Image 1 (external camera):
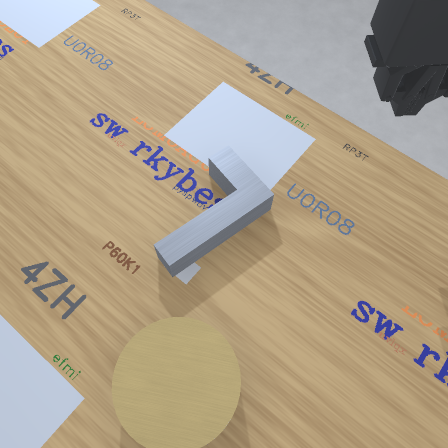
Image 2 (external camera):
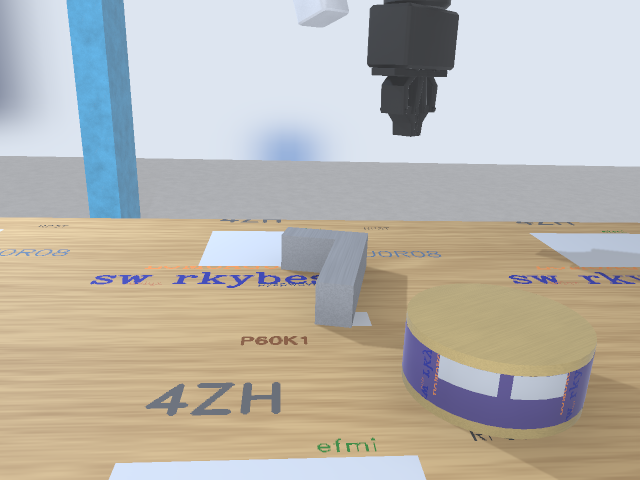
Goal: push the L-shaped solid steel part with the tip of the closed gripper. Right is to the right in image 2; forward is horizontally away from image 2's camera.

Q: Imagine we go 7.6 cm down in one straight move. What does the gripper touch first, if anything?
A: Nothing
